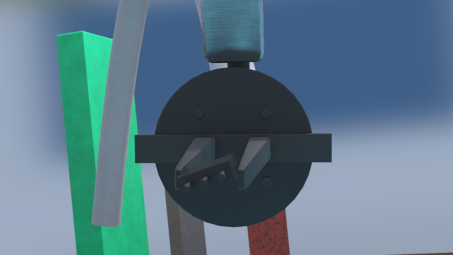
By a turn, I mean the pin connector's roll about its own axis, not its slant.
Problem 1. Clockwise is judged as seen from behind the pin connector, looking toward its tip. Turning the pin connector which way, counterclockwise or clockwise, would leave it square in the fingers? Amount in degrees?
Counterclockwise, 18.9°

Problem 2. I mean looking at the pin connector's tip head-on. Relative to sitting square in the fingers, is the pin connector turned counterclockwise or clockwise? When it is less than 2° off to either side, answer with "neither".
Counterclockwise

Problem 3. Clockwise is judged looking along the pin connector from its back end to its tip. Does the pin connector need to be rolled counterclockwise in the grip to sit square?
Yes
